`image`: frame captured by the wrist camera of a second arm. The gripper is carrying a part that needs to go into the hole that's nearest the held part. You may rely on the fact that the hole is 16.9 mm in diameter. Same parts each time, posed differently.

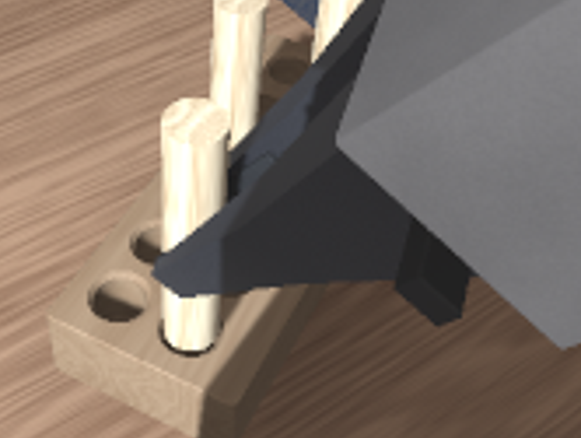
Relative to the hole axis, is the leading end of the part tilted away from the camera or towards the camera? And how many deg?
0°
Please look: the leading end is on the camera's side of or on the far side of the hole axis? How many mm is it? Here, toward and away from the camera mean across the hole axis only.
0.0 mm
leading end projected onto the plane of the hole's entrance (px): x=191, y=329

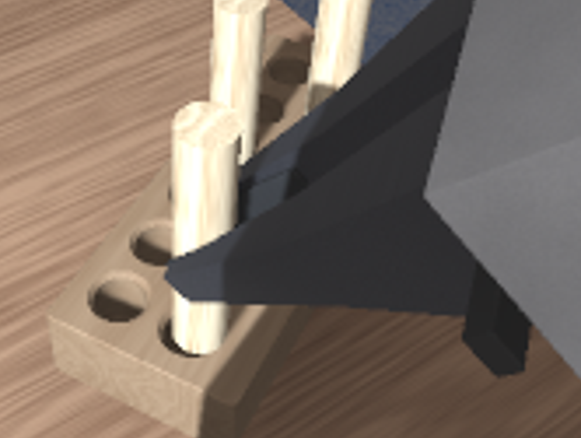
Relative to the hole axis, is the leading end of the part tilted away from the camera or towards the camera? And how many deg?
0°
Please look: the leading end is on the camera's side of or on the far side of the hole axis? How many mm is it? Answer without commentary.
0.8 mm to the camera's side
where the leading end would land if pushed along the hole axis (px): x=200, y=331

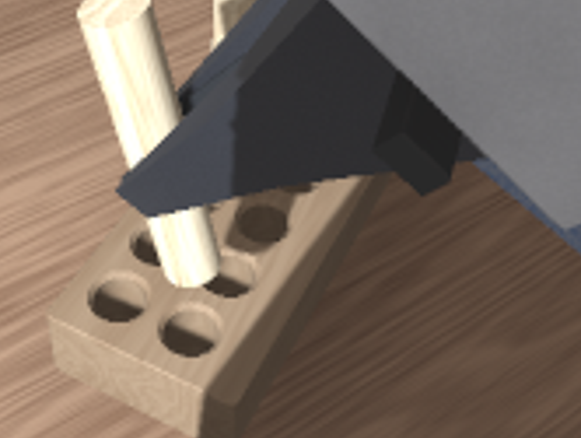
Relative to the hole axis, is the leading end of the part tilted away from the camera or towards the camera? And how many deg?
4° towards
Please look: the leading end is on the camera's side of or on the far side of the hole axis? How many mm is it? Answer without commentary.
0.0 mm
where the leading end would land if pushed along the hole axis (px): x=191, y=329

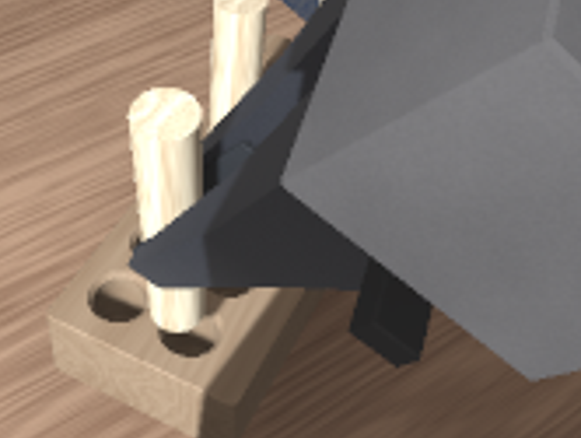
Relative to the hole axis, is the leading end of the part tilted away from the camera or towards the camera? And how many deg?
5° away
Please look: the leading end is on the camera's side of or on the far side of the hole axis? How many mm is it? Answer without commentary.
1.2 mm to the far side
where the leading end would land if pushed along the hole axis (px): x=177, y=325
